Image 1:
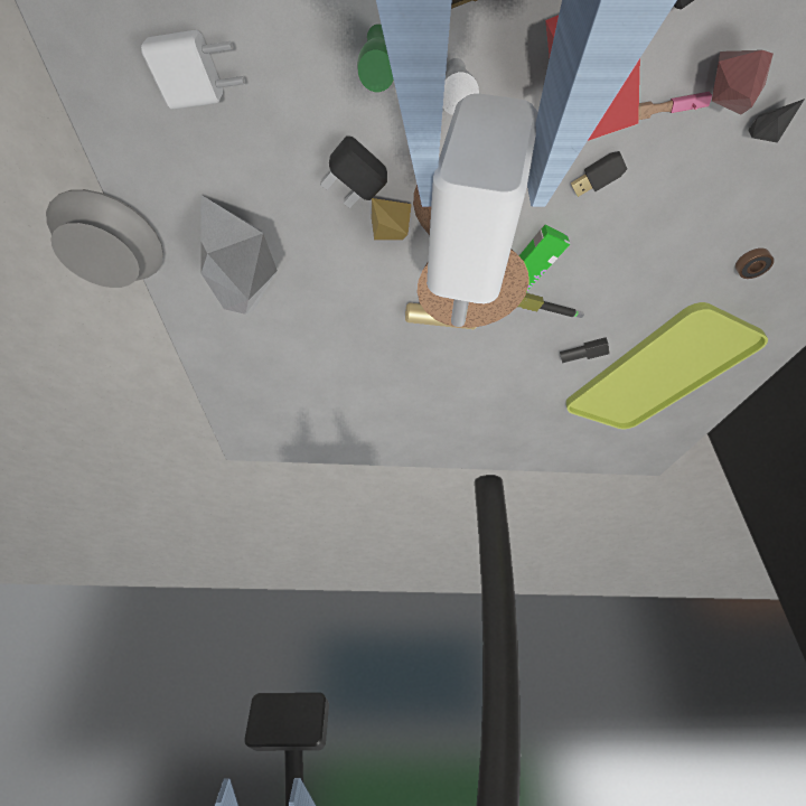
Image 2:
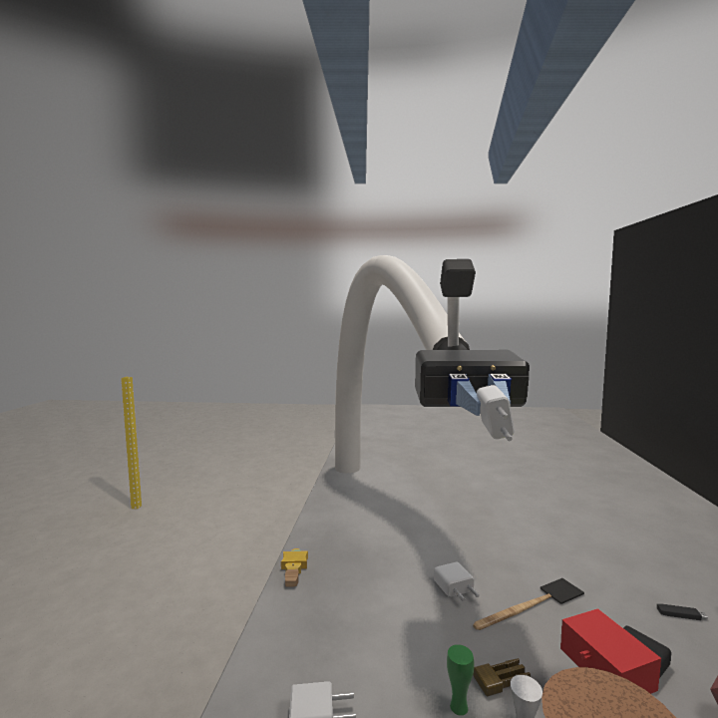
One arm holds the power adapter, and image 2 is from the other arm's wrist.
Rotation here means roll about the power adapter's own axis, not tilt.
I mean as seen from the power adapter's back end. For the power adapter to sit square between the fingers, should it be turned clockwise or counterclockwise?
counterclockwise
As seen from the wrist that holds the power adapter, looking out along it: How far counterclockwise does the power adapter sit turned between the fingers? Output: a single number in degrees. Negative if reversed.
-13
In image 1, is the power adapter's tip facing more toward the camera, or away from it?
away
